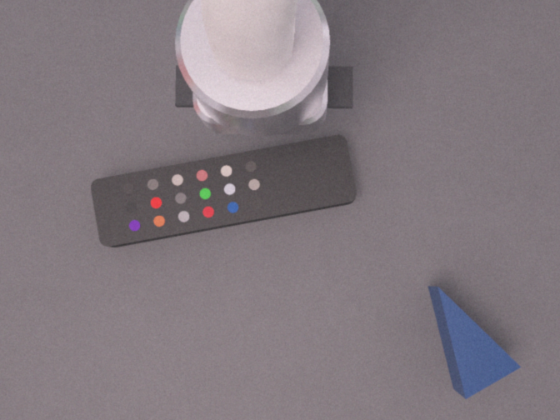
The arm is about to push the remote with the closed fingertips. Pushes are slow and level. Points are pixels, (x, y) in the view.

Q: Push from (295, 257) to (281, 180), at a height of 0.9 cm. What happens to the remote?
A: It slides, and turns counterclockwise by about 20° (seen from above).
